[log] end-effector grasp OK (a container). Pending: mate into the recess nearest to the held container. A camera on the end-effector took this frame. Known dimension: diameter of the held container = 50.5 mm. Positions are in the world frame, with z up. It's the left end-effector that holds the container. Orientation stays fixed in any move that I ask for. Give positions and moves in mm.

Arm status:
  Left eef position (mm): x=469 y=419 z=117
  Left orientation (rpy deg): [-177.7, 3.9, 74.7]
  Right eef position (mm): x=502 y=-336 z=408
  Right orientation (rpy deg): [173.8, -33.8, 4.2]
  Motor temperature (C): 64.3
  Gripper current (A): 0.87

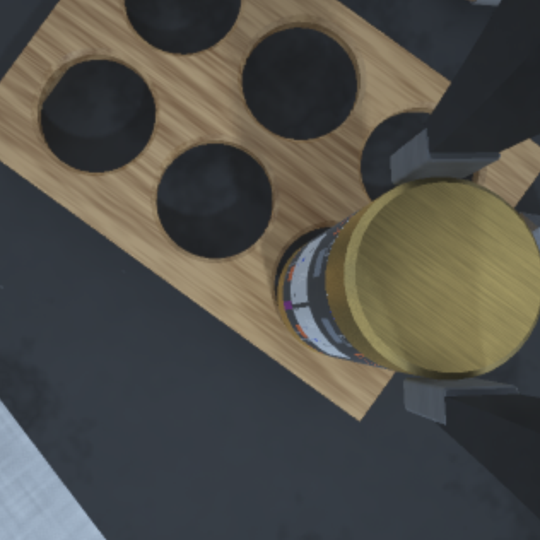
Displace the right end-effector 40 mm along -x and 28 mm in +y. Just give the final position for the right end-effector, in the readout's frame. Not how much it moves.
x=462 y=-308 z=408
